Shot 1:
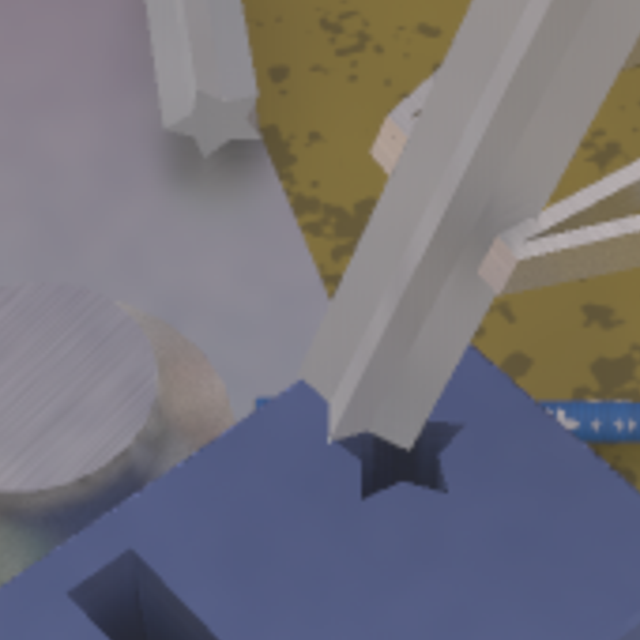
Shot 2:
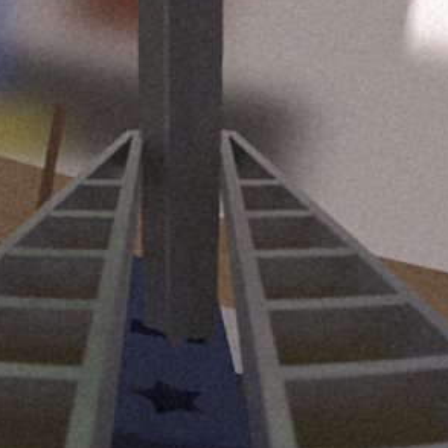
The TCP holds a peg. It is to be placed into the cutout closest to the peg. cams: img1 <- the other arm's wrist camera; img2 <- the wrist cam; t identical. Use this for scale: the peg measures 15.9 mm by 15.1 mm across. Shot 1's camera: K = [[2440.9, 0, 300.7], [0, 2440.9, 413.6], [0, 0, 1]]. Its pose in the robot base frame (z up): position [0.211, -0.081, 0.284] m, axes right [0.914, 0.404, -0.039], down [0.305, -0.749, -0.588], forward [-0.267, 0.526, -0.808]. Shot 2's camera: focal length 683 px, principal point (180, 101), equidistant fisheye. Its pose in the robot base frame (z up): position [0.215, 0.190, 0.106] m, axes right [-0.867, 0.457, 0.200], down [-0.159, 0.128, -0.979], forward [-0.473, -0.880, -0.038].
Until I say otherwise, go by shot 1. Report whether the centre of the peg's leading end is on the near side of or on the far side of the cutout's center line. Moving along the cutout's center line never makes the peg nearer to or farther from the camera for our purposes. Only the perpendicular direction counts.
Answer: Near side

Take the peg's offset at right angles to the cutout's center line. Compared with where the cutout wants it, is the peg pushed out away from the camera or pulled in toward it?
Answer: Pulled in

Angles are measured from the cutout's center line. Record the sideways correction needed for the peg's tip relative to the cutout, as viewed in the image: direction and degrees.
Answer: Right, 18°

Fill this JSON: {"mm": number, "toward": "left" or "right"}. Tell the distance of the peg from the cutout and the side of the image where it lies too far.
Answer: {"mm": 4.0, "toward": "left"}

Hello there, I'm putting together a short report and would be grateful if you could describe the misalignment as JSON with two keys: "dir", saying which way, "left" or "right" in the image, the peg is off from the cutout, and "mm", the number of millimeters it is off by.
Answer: {"dir": "left", "mm": 4.0}
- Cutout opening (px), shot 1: (398, 448)
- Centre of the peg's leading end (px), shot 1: (364, 398)
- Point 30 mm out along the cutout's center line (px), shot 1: (396, 294)
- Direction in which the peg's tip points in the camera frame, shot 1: [-0.27, 0.56, 0.78]
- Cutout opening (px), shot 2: (170, 397)
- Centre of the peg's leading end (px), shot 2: (183, 325)
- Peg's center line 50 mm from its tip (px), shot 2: (183, 100)
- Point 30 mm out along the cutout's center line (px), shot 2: (199, 267)
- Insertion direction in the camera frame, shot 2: [-0.20, 0.98, 0.04]
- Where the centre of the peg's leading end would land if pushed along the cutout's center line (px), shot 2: (169, 386)
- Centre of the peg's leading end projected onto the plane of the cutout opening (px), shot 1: (366, 471)
